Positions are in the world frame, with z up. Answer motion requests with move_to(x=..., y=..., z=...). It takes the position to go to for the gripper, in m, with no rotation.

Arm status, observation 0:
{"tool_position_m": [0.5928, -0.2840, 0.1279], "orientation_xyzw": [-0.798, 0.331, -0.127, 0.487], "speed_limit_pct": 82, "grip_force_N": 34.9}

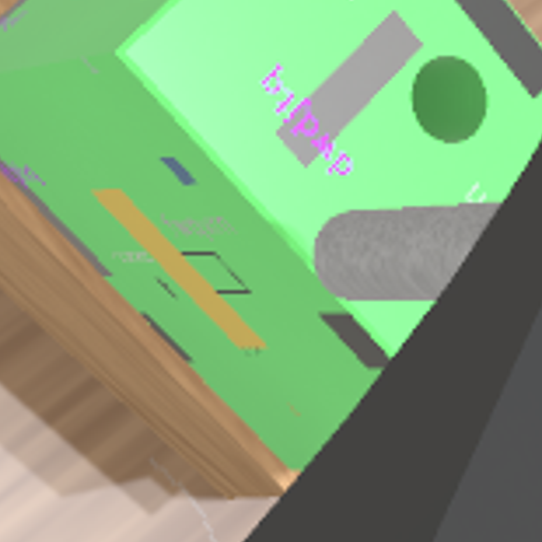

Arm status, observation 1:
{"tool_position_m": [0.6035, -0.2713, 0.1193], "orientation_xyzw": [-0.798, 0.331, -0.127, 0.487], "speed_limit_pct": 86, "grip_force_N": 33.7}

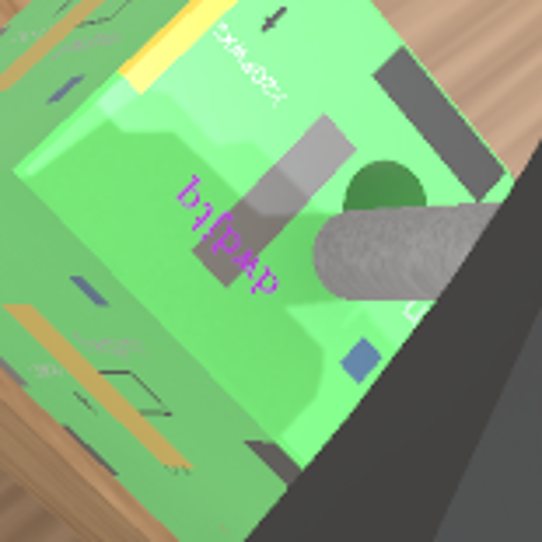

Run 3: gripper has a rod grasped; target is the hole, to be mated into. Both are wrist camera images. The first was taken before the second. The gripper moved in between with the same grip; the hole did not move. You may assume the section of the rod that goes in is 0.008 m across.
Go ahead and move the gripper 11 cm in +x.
move_to(x=0.7135, y=-0.2713, z=0.1193)
